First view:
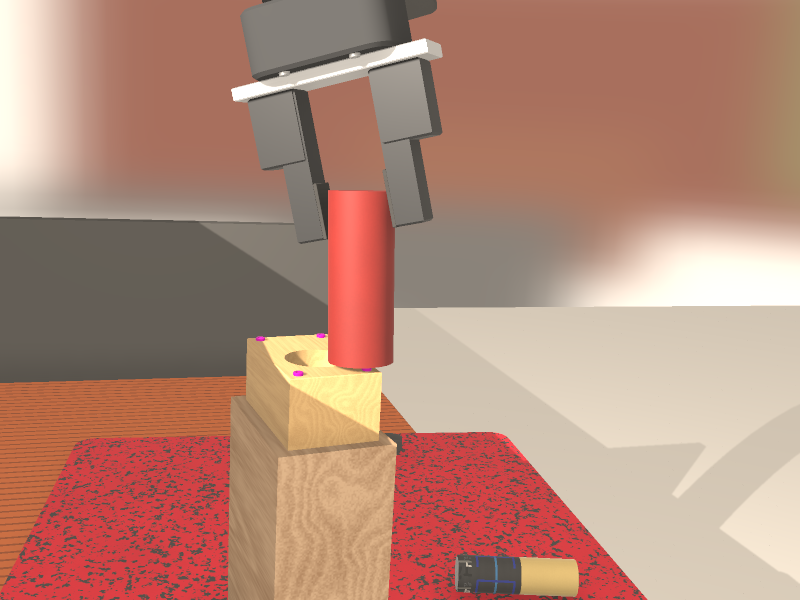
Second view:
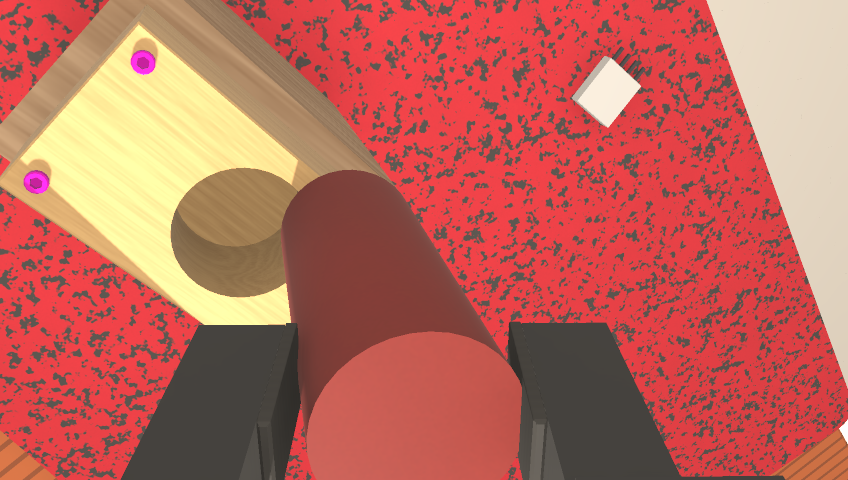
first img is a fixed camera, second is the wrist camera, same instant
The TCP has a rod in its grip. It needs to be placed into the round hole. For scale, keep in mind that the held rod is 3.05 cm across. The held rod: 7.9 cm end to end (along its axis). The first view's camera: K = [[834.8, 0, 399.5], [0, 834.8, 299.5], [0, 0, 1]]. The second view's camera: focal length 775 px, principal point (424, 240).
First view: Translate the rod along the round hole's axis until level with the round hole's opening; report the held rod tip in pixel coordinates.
(360, 365)
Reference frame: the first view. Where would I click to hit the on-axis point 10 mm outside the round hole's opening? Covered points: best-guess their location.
(317, 337)
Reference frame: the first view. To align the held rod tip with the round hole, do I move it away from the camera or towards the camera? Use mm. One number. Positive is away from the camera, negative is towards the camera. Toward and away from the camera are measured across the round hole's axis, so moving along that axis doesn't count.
11
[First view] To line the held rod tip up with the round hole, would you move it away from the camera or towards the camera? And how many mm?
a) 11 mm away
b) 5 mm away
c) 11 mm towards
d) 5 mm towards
a
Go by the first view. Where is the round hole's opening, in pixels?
(317, 358)
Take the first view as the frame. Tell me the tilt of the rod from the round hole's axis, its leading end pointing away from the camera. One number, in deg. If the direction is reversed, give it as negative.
-3.1
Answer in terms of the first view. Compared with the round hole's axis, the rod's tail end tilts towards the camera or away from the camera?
Away
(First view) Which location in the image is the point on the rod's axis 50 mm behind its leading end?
(361, 254)
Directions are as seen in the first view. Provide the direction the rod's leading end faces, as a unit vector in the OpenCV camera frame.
[-0.01, 0.99, 0.15]
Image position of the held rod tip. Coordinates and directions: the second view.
(348, 234)
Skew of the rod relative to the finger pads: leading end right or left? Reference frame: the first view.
Left
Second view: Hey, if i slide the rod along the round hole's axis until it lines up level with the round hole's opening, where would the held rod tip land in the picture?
(346, 230)
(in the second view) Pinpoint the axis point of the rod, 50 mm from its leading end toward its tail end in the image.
(384, 334)
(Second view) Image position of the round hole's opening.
(243, 234)
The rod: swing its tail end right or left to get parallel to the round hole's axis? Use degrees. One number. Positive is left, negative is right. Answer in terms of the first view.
-2.2
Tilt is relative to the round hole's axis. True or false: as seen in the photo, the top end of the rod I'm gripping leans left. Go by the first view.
True
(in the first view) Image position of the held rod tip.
(360, 361)
